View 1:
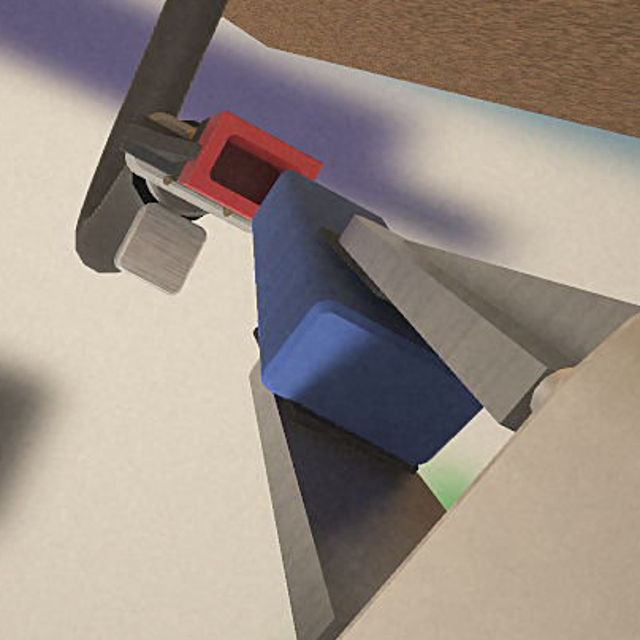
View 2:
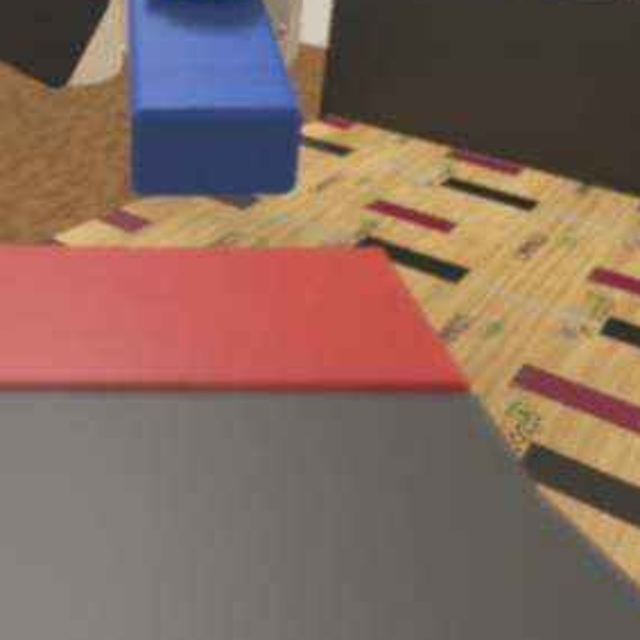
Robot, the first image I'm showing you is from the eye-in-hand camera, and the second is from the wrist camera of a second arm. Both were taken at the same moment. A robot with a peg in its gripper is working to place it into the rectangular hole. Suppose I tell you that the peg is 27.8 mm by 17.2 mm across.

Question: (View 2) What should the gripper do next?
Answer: Swing the peg's rear end 19° away from the viewer, pivoting on its leading end. Move the peg 6.6 mm to the left and 8.2 mm away from the viewer. Then slide it straight in.
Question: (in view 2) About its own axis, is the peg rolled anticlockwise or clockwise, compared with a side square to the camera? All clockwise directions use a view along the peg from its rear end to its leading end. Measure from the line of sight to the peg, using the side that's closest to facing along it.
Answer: Anticlockwise
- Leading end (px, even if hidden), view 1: (316, 221)
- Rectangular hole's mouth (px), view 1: (255, 173)
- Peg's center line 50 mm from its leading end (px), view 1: (354, 331)
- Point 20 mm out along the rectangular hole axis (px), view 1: (271, 175)
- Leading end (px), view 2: (216, 157)
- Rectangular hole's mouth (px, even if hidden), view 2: (187, 376)
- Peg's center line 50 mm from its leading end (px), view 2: (194, 26)
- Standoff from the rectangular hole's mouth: 58.3 mm
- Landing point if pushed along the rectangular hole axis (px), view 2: (242, 295)
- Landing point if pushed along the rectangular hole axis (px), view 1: (256, 204)
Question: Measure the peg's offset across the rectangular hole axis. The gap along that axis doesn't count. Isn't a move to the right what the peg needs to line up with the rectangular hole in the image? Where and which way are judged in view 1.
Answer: No
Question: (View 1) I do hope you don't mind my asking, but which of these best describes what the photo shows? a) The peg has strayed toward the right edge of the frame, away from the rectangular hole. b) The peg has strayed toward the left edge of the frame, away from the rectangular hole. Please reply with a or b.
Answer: a
